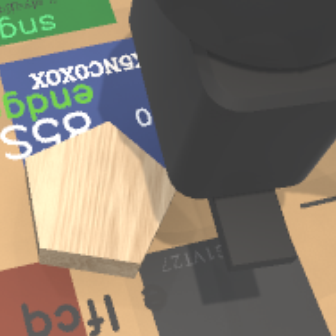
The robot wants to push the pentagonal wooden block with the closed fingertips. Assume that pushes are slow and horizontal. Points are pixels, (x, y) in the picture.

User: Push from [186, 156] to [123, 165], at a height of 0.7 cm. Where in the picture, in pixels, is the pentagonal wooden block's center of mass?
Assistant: [96, 202]

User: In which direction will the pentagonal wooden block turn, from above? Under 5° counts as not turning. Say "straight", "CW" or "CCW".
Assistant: CCW
